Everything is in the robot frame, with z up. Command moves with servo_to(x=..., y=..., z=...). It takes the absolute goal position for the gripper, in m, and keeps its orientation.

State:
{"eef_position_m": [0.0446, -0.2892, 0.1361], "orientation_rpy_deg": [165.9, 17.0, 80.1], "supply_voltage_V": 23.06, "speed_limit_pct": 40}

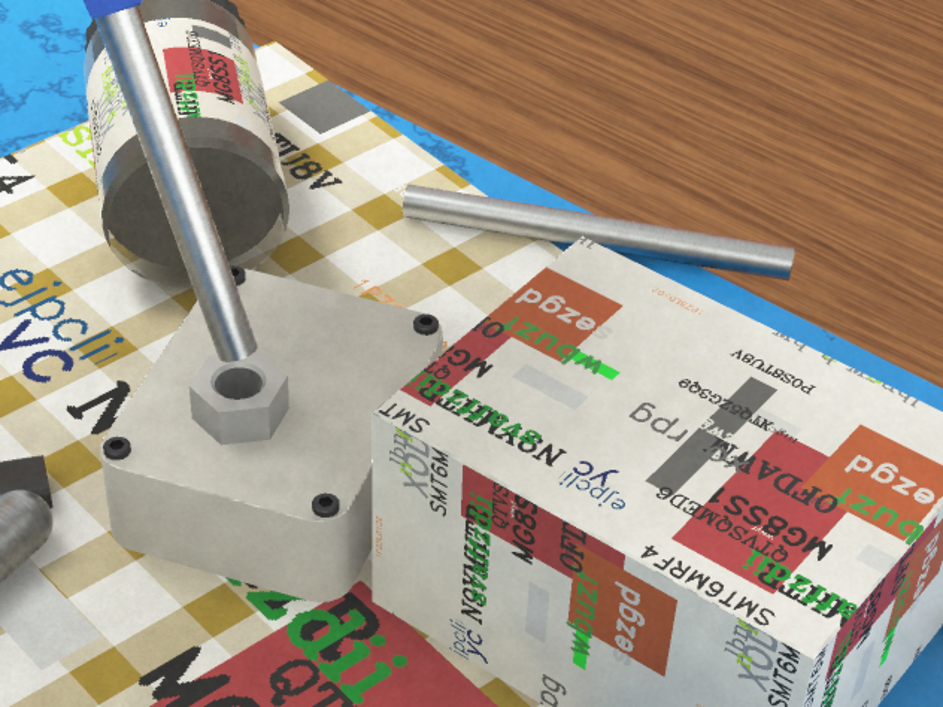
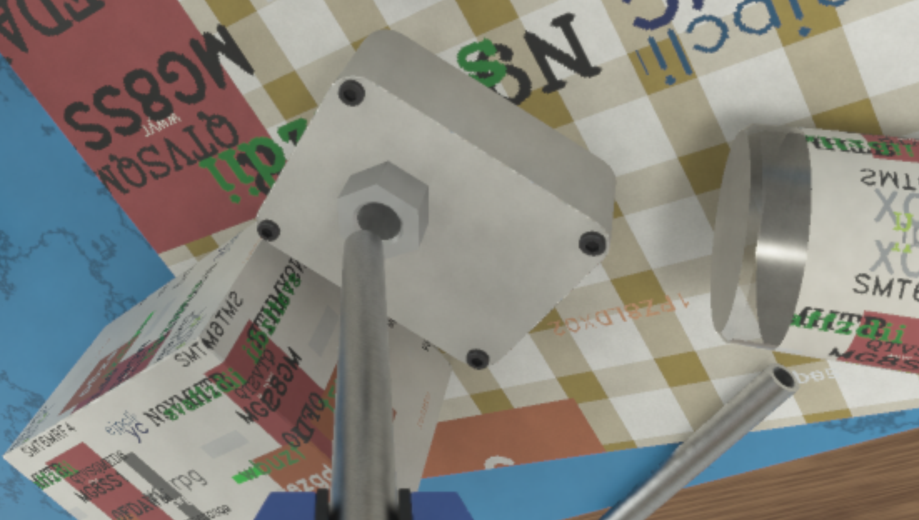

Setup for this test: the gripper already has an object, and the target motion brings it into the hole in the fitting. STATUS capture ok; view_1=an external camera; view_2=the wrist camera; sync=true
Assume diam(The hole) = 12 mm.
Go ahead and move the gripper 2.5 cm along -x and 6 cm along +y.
servo_to(x=0.0196, y=-0.2292, z=0.1361)
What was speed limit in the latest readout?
40%
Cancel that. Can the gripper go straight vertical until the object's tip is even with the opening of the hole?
servo_to(x=0.0446, y=-0.2892, z=0.1258)
